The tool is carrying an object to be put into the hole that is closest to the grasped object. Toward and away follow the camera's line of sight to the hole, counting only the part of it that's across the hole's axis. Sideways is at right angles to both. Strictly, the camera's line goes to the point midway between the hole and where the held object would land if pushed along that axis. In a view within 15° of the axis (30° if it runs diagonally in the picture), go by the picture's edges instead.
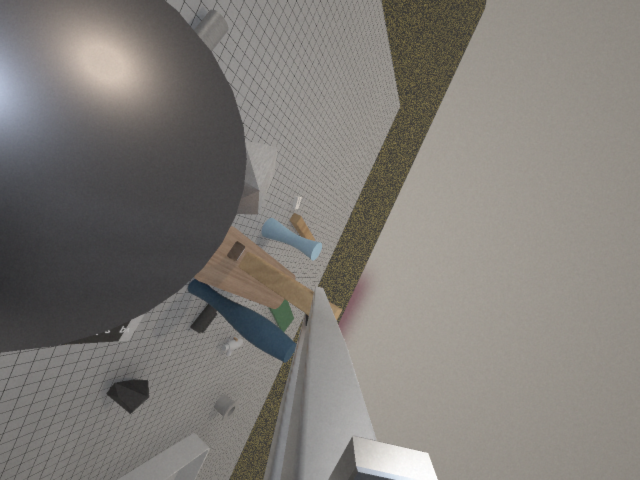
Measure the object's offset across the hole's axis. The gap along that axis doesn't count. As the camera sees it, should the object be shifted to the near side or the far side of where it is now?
the near side
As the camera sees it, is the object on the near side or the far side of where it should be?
the far side
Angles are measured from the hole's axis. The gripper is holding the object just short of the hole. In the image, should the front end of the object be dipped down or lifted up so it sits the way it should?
down
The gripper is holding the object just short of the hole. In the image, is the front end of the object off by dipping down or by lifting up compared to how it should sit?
up
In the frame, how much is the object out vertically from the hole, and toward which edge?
2 mm, toward the bottom edge
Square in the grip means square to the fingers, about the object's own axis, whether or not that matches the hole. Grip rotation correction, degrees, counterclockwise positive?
+25°
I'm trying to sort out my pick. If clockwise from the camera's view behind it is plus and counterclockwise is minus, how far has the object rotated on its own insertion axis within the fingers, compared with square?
25°
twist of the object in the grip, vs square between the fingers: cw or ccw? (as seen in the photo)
cw
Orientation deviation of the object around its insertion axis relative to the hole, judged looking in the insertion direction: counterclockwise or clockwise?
counterclockwise
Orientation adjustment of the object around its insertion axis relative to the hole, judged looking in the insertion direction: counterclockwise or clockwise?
clockwise
